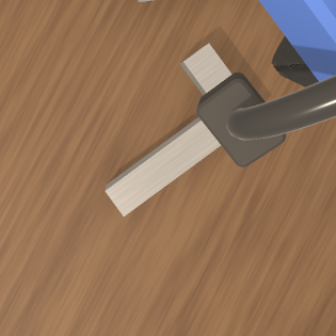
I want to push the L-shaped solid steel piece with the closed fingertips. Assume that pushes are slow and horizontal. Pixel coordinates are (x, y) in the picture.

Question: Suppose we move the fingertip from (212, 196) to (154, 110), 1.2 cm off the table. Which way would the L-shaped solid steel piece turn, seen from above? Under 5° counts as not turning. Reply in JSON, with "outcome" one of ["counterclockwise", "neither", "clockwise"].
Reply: {"outcome": "clockwise"}
